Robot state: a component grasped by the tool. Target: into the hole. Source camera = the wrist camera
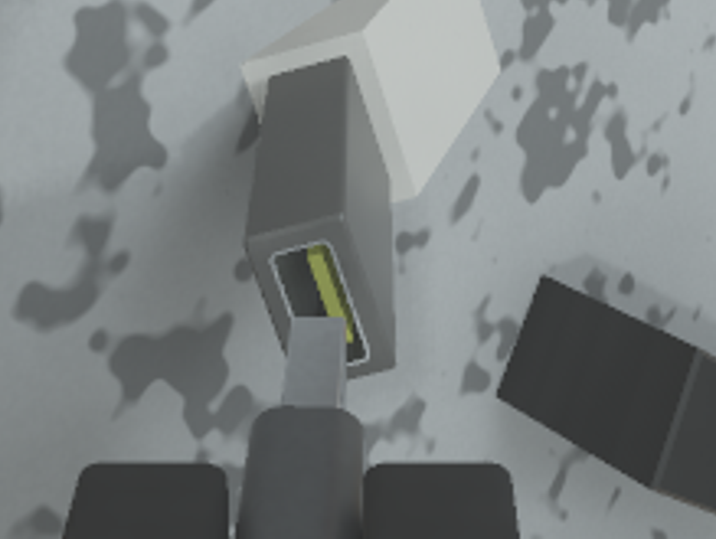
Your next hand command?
Roll the component 17° counterclockwise, as seen from its tail end. Then push it straight in.

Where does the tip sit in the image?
(319, 376)

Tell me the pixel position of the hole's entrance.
(320, 307)

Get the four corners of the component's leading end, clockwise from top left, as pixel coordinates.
(291, 314), (346, 315), (346, 436), (293, 435)

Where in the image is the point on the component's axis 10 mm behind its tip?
(310, 474)

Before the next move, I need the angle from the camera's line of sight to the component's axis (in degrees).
41°

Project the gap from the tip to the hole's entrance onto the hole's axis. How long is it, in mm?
8.6 mm

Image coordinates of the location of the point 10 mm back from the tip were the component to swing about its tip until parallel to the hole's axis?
(314, 474)

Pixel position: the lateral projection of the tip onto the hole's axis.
(316, 378)

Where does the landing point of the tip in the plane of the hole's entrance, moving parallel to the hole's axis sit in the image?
(322, 306)

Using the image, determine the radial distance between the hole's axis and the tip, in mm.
0.3 mm
